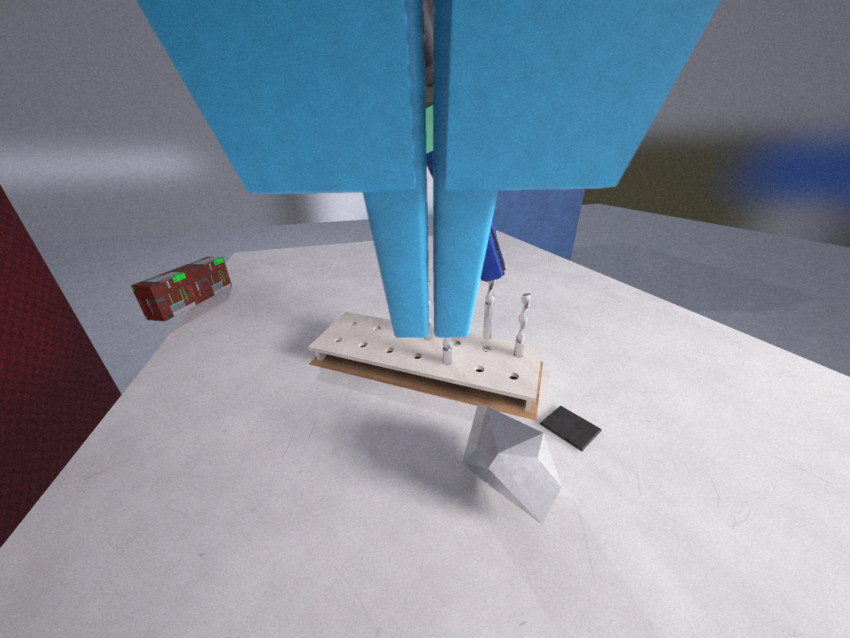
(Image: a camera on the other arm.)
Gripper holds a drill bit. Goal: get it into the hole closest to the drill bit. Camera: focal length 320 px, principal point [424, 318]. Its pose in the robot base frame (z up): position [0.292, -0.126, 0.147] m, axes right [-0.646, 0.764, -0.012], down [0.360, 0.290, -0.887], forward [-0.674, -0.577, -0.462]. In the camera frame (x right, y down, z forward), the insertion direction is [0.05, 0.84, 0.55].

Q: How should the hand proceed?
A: It's lined up and straight, so slide it straight in.
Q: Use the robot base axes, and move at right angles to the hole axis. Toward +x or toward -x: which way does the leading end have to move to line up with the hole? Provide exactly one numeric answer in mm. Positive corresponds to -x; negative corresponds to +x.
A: 0
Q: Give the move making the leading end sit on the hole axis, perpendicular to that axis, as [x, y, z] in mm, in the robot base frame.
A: [0.0, 0.0, 0.0]
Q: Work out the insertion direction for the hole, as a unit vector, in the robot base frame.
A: [-0.10, -0.03, -0.99]
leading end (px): [487, 337]
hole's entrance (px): [486, 348]
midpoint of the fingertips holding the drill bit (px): [494, 275]
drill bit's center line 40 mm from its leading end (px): [490, 287]
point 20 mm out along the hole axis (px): [488, 326]
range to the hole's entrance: 23.7 cm
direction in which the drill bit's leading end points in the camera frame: [0.05, 0.84, 0.55]
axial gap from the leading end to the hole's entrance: 10 mm
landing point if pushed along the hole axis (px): [486, 348]
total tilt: 0.0 deg
